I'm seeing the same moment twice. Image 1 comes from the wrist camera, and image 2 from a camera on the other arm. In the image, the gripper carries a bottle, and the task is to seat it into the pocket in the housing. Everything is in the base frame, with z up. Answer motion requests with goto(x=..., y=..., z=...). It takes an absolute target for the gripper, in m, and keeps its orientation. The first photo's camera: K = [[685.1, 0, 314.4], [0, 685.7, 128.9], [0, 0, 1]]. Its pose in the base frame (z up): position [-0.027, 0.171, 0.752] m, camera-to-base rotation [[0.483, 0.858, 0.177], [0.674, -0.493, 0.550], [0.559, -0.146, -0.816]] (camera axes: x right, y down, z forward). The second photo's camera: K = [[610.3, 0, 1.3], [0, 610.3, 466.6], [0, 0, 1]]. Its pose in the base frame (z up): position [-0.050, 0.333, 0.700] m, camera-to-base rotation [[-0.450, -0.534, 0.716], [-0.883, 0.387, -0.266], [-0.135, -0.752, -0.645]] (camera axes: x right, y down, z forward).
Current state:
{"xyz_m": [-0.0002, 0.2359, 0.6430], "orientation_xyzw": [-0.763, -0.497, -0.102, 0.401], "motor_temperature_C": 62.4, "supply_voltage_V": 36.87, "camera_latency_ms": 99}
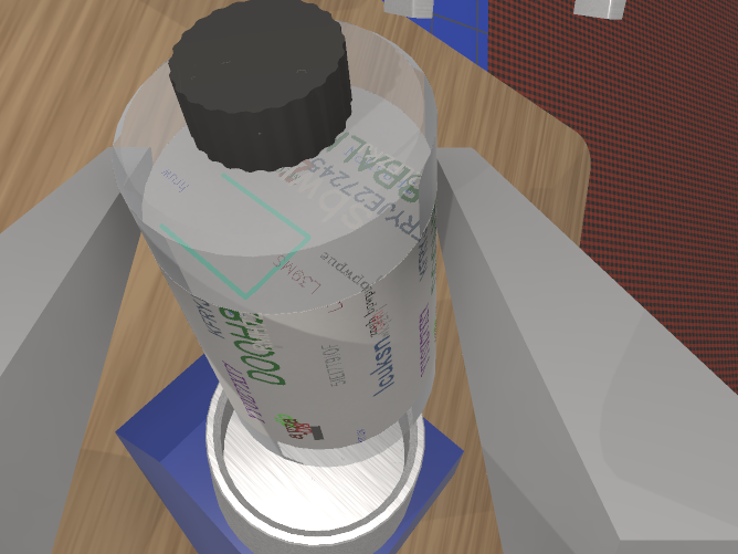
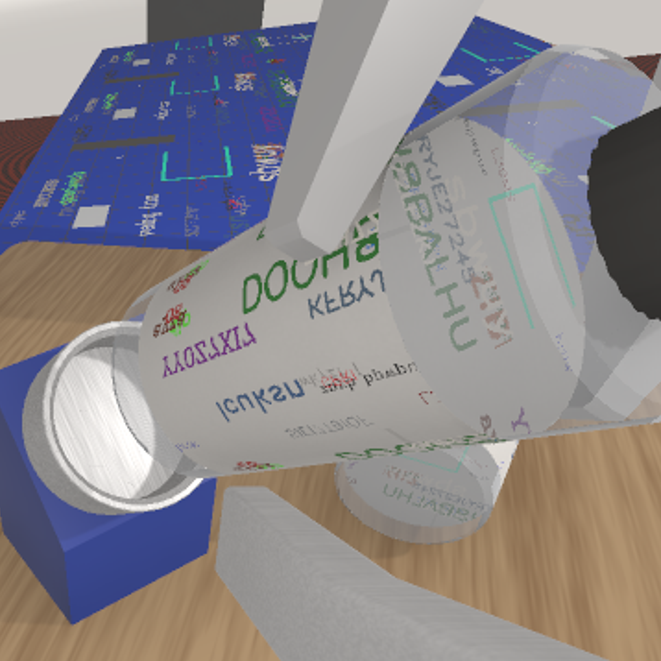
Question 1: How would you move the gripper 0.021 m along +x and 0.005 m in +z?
goto(x=0.0208, y=0.2359, z=0.6480)
